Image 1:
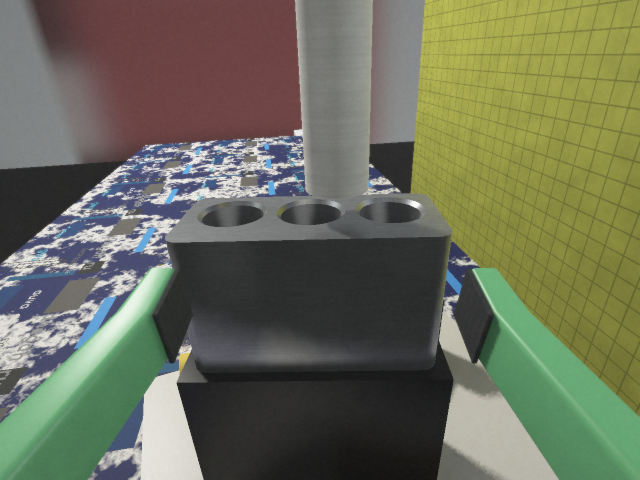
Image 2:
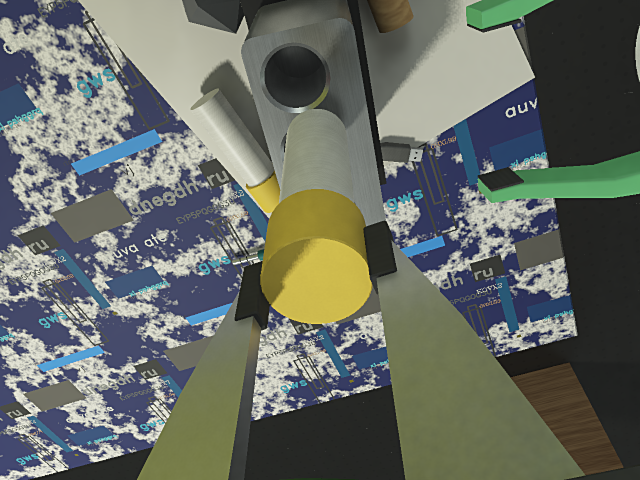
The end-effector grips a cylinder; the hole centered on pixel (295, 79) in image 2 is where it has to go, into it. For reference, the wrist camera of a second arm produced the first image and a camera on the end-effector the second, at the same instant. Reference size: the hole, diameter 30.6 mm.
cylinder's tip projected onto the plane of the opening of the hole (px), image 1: (337, 214)
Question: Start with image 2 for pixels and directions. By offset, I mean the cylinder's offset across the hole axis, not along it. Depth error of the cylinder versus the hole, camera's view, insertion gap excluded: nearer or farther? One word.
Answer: farther
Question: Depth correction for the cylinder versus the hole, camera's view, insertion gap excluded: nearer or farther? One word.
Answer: nearer
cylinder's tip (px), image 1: (336, 187)
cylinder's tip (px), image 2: (316, 137)
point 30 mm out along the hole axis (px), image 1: (393, 149)
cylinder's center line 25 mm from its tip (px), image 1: (336, 134)
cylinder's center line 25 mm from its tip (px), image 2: (316, 160)
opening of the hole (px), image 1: (390, 209)
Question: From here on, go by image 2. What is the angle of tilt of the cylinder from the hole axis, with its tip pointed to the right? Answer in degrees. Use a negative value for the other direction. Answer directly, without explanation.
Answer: 0
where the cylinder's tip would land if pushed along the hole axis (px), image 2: (316, 127)
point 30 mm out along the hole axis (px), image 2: (292, 100)
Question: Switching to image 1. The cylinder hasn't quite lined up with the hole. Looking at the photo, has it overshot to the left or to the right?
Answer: It has overshot to the left.
